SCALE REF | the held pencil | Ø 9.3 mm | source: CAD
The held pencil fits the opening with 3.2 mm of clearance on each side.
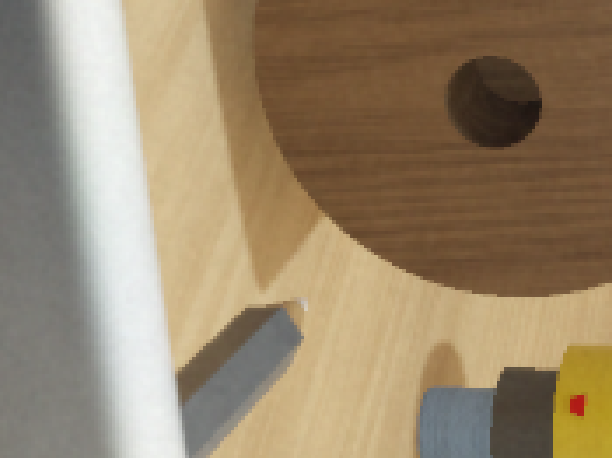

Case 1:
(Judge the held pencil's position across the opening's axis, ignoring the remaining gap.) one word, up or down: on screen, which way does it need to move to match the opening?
up
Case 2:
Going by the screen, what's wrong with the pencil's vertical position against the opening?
It's low
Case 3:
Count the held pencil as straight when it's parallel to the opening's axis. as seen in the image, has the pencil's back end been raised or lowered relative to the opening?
it's been raised.
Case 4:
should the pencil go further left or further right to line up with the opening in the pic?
further right
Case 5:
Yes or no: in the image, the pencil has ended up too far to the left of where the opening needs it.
Yes
